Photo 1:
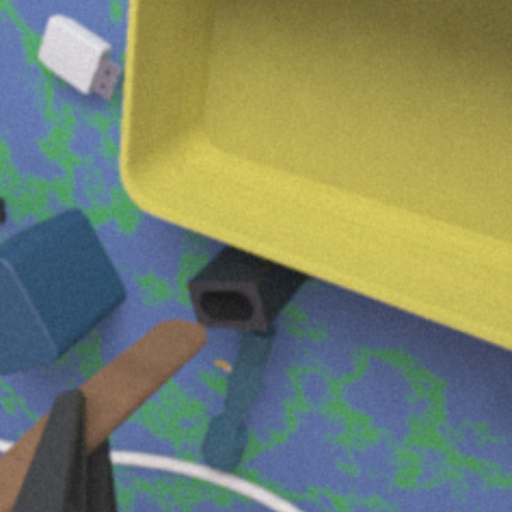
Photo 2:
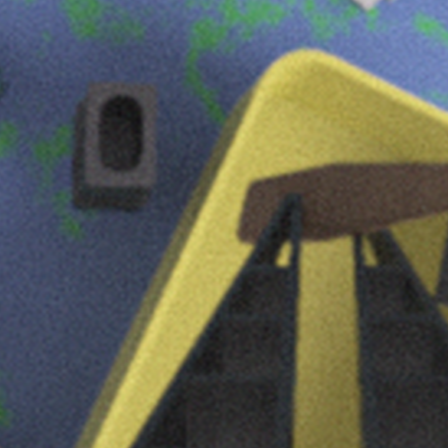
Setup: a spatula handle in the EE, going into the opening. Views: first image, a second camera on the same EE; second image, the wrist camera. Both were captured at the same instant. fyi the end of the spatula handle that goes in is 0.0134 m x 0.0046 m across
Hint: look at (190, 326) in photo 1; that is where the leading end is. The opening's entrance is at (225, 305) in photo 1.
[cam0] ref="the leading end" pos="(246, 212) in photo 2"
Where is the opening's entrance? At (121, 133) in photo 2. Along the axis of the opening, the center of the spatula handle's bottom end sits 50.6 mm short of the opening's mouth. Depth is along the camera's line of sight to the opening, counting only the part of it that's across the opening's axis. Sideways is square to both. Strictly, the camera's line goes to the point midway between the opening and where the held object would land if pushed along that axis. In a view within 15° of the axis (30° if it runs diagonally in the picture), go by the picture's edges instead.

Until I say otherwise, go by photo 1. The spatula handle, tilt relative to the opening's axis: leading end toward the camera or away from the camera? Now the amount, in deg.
6° away
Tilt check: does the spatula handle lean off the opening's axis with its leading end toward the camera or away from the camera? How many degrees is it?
6° away
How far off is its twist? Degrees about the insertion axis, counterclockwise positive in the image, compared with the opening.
-13
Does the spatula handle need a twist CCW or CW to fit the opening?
It needs a 13° twist CCW.
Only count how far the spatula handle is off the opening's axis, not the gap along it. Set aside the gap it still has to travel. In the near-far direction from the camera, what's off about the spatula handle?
It's too near the camera.
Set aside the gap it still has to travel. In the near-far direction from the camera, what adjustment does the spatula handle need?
Move it farther from the camera.
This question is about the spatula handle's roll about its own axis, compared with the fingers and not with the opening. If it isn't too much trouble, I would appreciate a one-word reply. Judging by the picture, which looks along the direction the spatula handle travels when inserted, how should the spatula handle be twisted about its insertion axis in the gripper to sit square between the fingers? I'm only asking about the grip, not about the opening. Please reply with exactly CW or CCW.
CCW
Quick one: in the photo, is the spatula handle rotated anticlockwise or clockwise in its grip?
It's rotated clockwise in its grip.
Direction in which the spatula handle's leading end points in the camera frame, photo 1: [0.53, -0.26, 0.80]
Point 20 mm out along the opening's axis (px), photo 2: (126, 120)
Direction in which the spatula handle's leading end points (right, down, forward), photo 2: [-0.34, 0.10, 0.94]
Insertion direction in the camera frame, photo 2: [-0.24, 0.15, 0.96]
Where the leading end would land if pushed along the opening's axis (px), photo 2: (211, 229)
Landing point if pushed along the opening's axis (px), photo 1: (274, 238)
